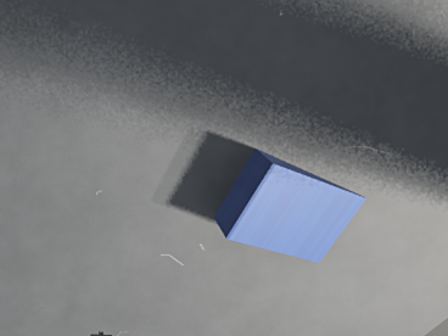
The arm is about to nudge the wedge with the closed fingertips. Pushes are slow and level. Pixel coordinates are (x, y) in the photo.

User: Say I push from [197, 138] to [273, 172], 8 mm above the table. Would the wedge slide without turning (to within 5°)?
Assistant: No.

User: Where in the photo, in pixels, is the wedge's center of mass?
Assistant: [278, 207]

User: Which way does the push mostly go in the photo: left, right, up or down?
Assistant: right
